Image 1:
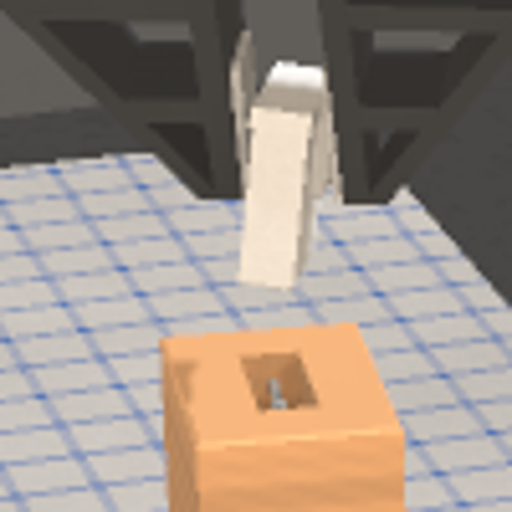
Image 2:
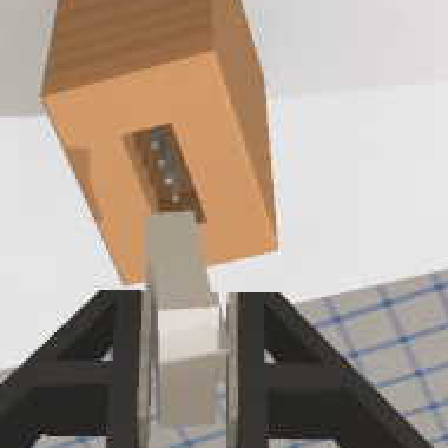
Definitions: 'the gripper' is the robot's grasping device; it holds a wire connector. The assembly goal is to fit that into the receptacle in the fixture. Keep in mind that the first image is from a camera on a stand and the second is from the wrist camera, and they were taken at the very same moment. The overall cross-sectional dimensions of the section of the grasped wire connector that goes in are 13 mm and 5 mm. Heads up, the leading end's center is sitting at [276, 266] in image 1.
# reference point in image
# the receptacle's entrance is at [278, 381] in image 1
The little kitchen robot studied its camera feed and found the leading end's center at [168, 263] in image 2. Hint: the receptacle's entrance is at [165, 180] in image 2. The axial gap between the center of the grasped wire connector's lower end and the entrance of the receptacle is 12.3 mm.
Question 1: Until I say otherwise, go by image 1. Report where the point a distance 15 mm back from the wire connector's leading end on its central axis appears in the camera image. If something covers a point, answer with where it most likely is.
[292, 111]
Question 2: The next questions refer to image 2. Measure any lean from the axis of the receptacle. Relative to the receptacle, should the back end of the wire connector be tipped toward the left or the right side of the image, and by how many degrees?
Toward the left side, 7 degrees
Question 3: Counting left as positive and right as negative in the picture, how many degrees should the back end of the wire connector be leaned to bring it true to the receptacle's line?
7°
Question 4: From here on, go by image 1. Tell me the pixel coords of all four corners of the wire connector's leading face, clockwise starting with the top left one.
[261, 240], [314, 248], [292, 292], [238, 284]
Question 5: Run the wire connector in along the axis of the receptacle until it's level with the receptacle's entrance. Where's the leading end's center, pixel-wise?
[281, 389]
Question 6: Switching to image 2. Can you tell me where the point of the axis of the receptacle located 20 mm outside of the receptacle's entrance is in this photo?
[161, 296]
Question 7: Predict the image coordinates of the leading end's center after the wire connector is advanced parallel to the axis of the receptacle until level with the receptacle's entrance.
[170, 194]
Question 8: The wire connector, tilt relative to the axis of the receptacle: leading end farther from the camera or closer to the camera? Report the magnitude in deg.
Farther, 3°
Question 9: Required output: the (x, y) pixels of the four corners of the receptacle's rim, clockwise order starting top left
[120, 135], [170, 122], [207, 221], [159, 233]
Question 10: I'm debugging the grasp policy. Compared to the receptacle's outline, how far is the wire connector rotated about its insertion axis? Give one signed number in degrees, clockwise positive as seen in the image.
18°
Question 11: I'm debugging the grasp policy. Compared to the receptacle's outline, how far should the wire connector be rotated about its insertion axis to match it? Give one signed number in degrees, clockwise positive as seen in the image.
-18°
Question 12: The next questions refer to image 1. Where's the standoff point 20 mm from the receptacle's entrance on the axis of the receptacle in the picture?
[270, 179]
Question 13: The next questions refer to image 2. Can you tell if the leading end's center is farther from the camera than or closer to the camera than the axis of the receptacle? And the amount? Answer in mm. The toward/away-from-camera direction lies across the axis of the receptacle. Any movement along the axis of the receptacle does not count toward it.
Farther, 1.9 mm
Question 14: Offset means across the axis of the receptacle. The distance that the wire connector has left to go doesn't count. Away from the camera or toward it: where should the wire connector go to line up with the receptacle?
Toward it
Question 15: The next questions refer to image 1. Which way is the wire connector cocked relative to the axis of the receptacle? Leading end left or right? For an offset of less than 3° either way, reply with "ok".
Left
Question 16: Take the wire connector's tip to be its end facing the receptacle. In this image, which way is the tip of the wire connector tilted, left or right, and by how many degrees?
Left, 7 degrees
